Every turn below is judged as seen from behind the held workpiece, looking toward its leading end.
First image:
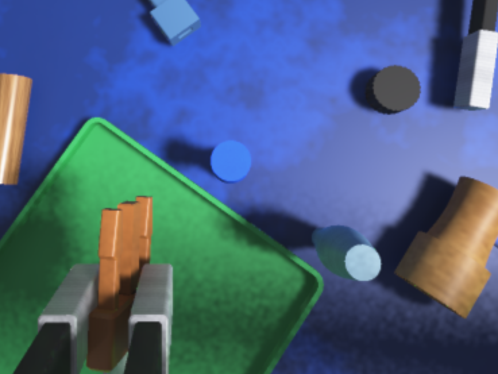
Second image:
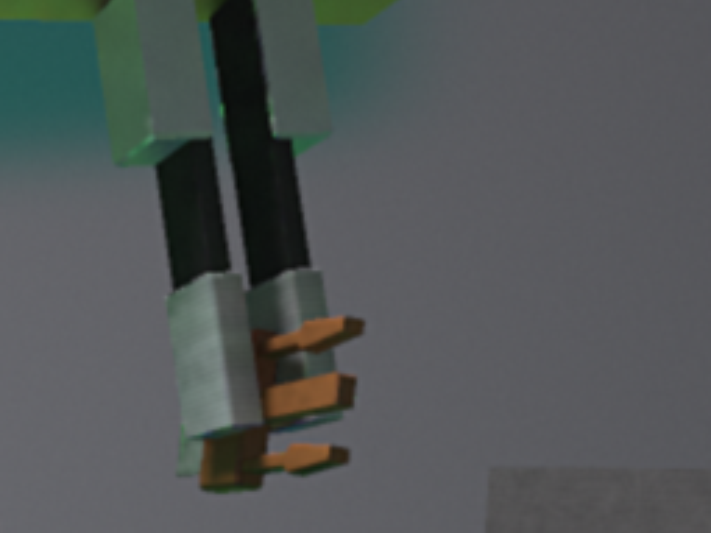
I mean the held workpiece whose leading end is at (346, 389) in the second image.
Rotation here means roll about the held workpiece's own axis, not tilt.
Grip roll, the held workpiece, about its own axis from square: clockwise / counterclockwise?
counterclockwise
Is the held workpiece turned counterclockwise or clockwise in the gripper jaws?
counterclockwise
